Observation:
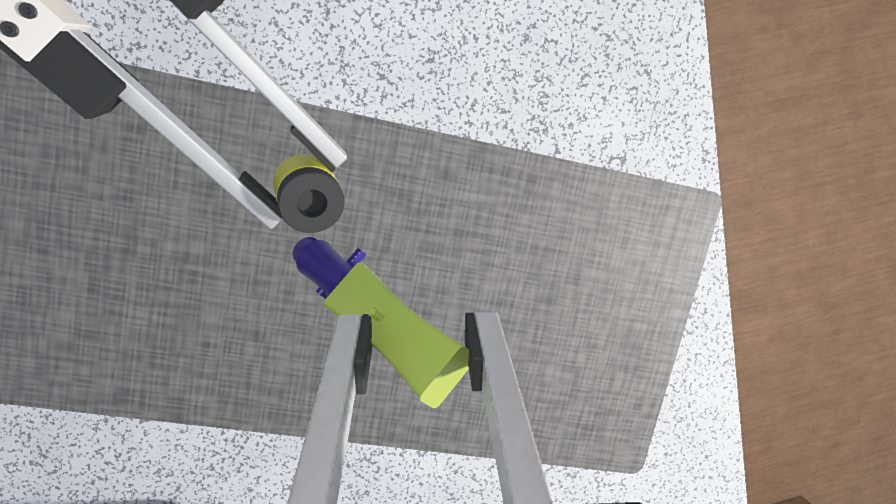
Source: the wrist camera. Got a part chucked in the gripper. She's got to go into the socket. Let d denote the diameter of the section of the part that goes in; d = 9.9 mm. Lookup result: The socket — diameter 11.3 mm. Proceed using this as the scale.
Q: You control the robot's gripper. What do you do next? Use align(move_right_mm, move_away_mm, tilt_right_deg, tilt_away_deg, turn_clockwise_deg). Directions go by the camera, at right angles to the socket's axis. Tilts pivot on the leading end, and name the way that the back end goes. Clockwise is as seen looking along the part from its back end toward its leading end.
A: align(7.2, -2.0, -20, -11, 0)
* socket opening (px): (312, 203)
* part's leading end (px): (305, 249)
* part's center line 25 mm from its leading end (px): (348, 288)
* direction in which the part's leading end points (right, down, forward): [-0.67, -0.46, 0.59]
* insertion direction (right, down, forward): [-0.36, -0.45, 0.82]
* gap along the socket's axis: 29.5 mm
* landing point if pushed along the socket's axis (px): (294, 214)
